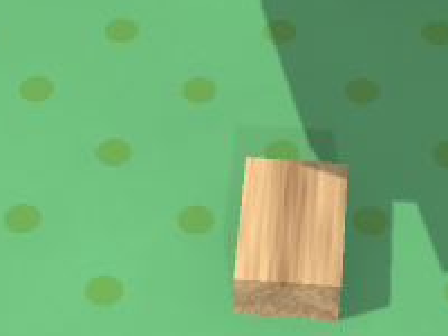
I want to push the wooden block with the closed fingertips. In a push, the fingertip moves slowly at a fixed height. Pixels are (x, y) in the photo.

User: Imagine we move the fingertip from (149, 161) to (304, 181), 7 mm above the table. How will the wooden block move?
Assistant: It slides, and turns clockwise by about 35° (seen from above).
